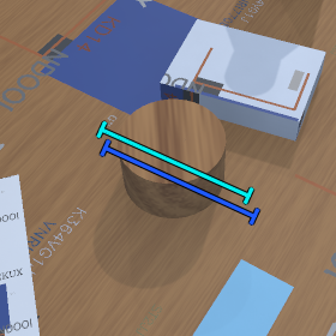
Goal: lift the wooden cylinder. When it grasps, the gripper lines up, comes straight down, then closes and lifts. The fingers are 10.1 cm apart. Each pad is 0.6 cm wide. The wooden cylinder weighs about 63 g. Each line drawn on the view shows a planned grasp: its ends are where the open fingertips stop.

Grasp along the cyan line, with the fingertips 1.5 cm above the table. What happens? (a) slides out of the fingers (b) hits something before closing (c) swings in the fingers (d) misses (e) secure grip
e
